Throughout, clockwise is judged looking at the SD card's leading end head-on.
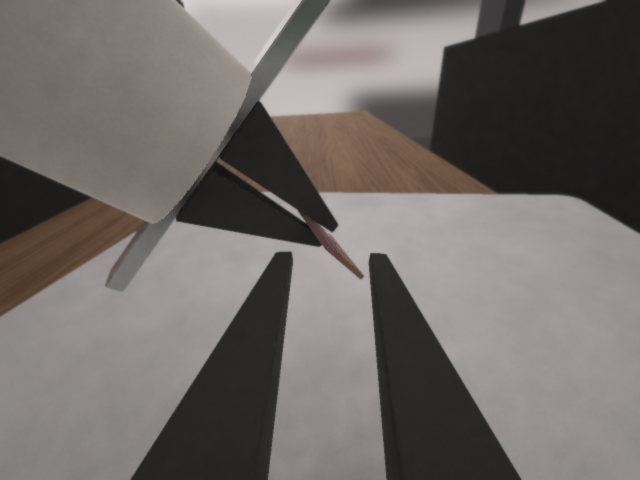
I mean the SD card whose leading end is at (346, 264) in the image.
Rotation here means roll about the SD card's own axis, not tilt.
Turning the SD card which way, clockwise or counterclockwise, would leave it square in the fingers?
Counterclockwise
